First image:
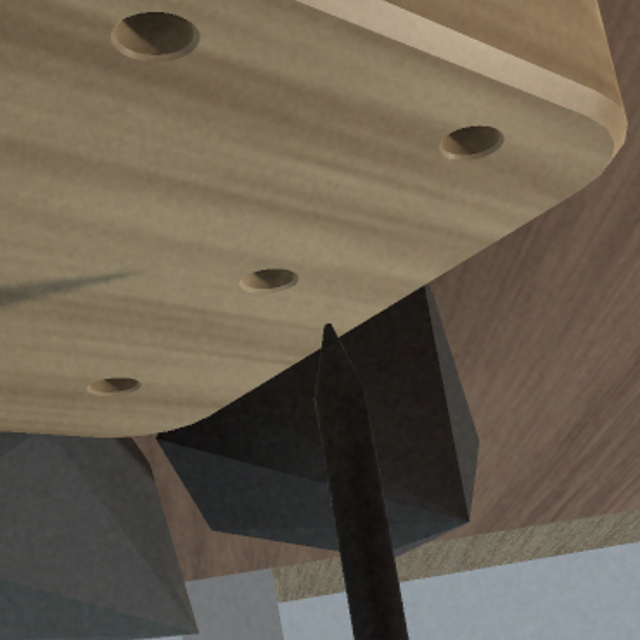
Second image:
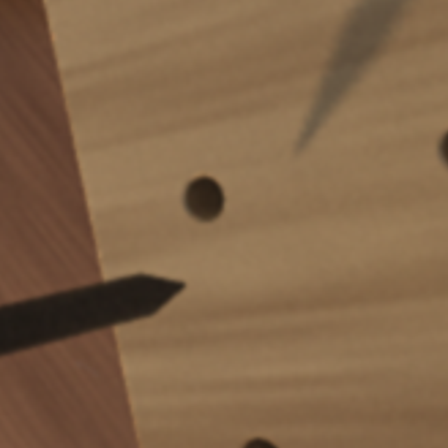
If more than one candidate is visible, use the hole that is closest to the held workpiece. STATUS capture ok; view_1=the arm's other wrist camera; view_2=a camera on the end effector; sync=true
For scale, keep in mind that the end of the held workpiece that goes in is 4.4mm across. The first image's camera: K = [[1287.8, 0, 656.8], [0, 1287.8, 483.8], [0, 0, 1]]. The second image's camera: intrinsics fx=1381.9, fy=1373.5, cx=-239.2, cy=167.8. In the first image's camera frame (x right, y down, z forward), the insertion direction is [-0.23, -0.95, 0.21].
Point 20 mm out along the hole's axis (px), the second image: (79, 222)
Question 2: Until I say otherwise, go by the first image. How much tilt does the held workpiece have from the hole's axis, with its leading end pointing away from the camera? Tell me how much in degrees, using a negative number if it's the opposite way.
0
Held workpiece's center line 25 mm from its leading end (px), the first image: (375, 602)
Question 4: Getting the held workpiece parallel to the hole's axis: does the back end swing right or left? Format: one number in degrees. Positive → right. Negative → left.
1
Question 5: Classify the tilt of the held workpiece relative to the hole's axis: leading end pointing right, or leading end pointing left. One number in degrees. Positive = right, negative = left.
1
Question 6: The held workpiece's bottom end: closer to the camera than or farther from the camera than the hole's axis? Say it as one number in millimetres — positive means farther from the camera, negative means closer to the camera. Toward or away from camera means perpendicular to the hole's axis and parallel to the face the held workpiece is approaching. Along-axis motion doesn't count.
-7.0
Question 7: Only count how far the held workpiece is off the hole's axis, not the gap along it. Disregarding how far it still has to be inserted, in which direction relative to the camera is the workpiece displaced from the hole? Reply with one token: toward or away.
toward
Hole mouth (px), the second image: (203, 197)
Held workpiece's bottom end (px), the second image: (183, 285)
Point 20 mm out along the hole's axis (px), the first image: (305, 485)
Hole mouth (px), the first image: (269, 281)
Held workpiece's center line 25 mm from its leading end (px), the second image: (17, 326)
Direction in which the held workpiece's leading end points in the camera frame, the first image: [-0.21, -0.95, 0.22]
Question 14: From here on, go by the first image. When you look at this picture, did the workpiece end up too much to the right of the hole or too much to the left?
right
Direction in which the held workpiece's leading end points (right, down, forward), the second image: [0.78, -0.10, 0.62]
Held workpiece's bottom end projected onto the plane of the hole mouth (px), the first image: (312, 242)
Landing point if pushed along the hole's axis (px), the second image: (229, 273)
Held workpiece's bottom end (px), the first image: (328, 325)
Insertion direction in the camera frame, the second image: [0.79, -0.11, 0.61]
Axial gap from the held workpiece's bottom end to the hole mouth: 7.9 mm
